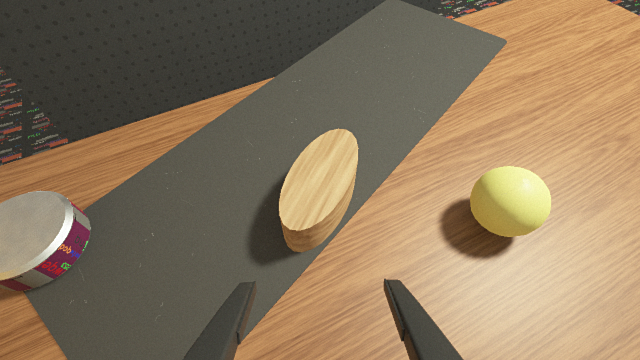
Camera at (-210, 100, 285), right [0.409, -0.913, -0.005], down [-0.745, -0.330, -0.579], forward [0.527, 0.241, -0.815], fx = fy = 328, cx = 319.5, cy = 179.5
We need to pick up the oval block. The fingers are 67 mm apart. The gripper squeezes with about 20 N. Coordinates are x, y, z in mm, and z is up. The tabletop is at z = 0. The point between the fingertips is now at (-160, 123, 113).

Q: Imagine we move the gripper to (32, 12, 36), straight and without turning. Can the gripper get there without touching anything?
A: No
